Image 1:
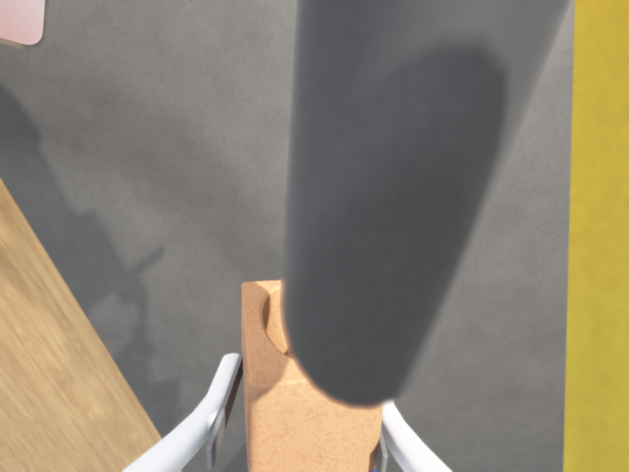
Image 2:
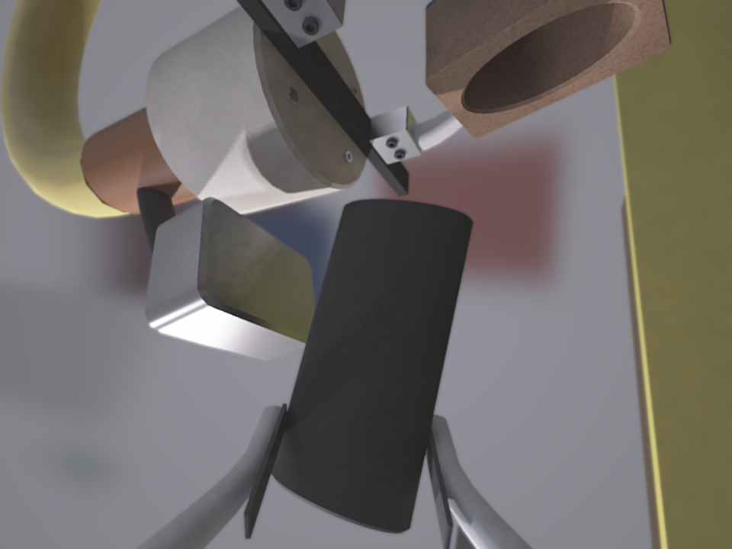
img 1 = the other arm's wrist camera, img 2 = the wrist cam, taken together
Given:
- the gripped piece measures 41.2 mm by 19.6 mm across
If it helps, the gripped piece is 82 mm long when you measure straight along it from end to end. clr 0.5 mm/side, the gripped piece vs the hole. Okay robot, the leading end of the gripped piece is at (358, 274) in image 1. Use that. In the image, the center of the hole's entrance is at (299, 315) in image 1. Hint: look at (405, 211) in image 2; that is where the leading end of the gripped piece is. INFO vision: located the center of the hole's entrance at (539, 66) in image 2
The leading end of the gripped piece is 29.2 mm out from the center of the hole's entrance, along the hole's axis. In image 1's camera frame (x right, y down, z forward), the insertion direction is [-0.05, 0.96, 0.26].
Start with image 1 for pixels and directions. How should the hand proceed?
Swing the gripped piece's tail end 3° left and 14° away from the camera, pivoting on its tip. Turn it 22° counterclockwise, as seen from its tail end. Shift the gripped piece 10.3 mm left and 40.6 mm away from the camera. Then push it straight in.
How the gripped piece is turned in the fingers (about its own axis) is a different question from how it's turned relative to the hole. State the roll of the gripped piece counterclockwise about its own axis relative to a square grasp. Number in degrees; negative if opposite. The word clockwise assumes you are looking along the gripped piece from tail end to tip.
23
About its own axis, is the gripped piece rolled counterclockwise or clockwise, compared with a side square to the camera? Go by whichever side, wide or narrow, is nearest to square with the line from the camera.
counterclockwise
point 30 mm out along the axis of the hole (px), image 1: (304, 210)
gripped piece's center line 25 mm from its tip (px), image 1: (398, 71)
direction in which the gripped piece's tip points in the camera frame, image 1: [-0.10, 0.87, 0.49]
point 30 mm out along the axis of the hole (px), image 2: (553, 162)
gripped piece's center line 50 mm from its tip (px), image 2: (365, 377)
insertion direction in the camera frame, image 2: [0.05, -0.94, 0.34]
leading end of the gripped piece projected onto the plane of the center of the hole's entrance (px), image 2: (406, 133)
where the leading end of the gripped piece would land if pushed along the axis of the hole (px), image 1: (342, 444)
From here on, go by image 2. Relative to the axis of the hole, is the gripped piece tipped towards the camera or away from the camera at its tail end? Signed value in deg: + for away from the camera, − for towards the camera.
6
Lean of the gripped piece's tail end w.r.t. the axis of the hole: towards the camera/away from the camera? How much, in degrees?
away, 6°
